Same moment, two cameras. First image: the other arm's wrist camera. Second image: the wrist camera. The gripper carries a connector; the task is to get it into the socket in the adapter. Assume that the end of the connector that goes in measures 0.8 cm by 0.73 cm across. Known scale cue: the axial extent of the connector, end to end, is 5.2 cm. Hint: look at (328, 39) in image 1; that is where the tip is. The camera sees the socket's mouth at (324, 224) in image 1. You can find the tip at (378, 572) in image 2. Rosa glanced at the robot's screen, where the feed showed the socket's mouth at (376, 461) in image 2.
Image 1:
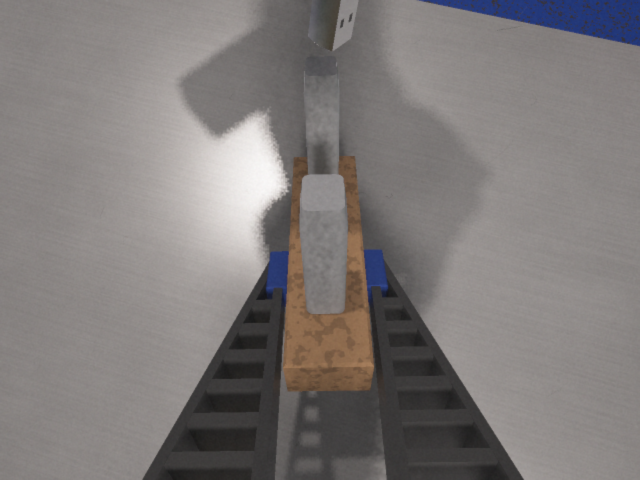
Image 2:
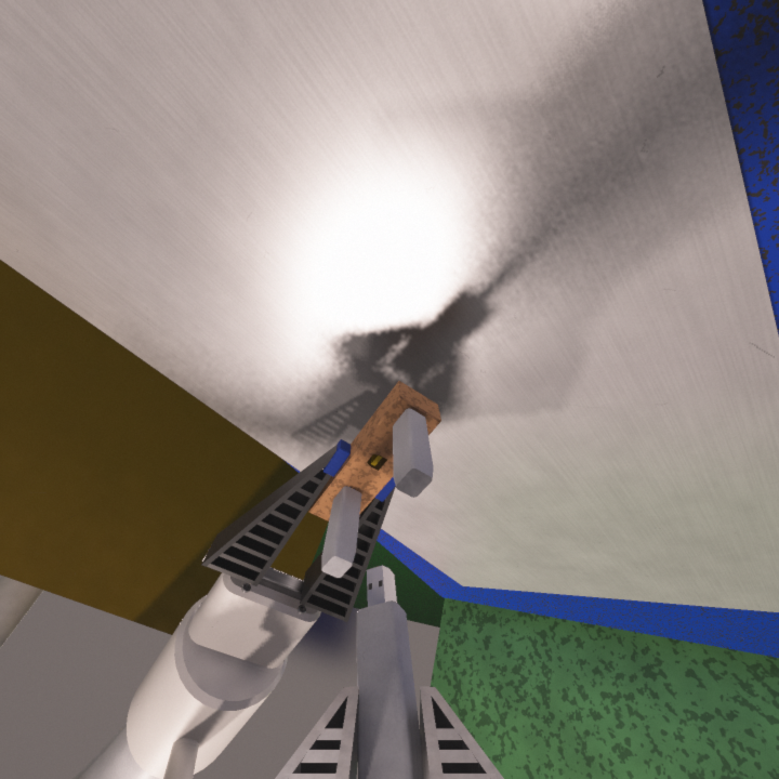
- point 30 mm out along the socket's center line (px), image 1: (322, 149)
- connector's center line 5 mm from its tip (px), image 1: (331, 17)
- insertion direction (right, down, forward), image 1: [0.02, 0.65, 0.76]
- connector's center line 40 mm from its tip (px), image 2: (389, 739)
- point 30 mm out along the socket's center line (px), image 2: (373, 509)
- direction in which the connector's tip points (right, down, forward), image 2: [-0.09, -0.57, 0.82]
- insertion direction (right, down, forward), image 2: [0.01, -0.45, 0.89]
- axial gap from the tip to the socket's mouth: 58.8 mm
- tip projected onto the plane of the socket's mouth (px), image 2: (382, 459)
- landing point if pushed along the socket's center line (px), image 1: (329, 218)
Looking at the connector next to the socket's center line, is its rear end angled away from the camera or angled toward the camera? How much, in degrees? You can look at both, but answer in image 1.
toward, 4 deg
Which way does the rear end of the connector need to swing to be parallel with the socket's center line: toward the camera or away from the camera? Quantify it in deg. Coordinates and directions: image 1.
away, 4 deg
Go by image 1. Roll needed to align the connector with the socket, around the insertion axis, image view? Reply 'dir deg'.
ccw 34
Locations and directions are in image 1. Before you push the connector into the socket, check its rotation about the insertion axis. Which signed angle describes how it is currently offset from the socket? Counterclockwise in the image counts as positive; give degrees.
-34°
